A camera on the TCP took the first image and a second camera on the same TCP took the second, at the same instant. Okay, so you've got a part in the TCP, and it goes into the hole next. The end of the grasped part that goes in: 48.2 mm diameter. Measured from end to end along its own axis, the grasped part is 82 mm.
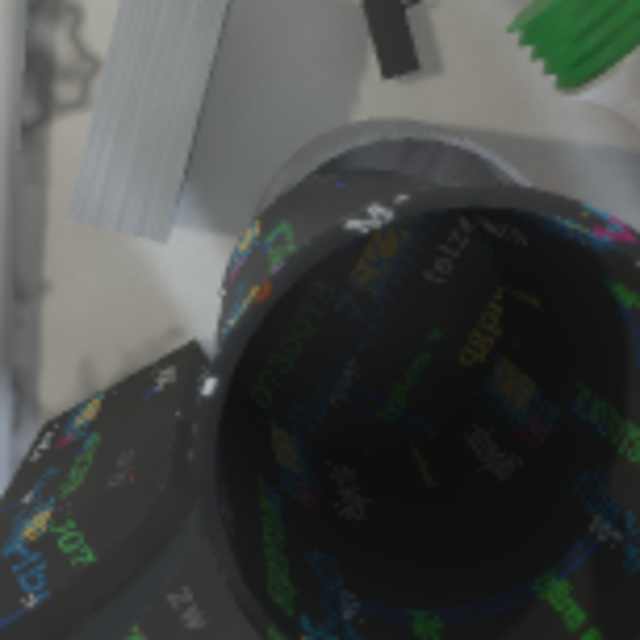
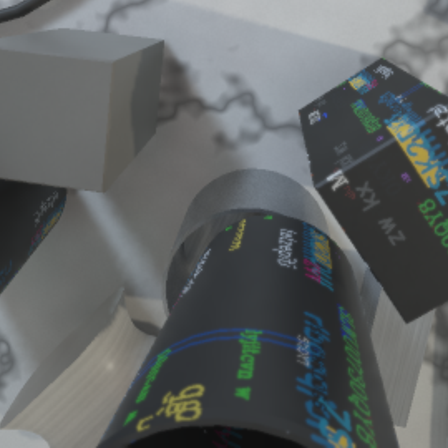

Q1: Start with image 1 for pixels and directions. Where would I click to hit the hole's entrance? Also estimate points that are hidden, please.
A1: [407, 292]
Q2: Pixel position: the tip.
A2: [363, 312]
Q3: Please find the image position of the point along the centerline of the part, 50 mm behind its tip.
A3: [419, 388]
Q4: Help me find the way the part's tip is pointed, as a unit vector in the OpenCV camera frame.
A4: [-0.07, -0.10, 0.99]
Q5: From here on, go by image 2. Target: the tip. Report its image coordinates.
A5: [274, 292]
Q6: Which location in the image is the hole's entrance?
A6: [250, 294]
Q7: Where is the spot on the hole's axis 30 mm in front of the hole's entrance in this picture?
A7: [245, 361]
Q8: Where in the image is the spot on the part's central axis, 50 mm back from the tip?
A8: [257, 428]
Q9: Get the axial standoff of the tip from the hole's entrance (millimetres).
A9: 4 mm
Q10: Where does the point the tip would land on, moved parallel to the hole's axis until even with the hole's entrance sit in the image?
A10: [274, 285]
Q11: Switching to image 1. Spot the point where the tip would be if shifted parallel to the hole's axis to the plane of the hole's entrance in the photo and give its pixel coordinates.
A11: [362, 307]
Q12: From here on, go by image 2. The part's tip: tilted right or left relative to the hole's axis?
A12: Right
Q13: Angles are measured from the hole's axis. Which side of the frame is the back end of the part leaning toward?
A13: Left
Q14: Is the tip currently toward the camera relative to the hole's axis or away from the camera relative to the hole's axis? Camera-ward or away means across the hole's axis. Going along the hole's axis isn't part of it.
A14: Toward
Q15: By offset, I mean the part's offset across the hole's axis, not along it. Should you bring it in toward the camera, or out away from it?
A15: Out away from it
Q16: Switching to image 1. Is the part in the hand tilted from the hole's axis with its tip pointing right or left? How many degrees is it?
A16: Left, 4°
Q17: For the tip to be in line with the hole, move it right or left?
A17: Right
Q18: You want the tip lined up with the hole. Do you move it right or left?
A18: Right
